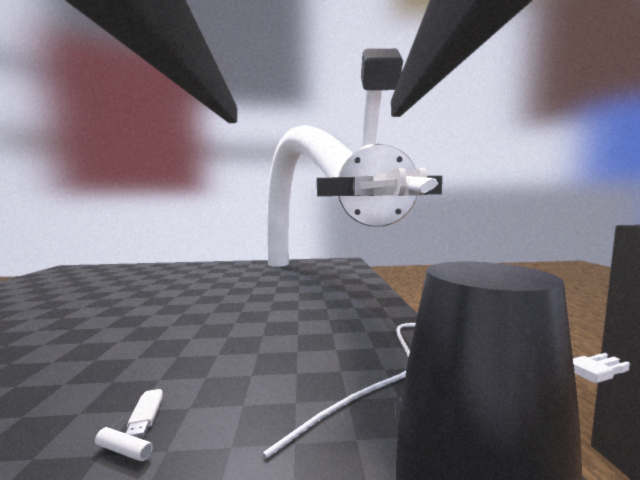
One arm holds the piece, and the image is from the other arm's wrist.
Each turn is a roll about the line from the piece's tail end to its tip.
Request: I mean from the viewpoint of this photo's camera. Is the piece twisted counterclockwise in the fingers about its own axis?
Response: Yes

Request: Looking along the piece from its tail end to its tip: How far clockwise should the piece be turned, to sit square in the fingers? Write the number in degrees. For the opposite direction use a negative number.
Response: -31

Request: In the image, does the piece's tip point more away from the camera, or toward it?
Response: Toward

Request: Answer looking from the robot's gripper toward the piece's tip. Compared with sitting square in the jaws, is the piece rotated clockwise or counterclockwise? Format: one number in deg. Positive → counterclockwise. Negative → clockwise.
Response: -31

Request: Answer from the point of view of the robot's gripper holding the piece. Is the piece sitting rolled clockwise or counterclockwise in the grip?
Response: Clockwise
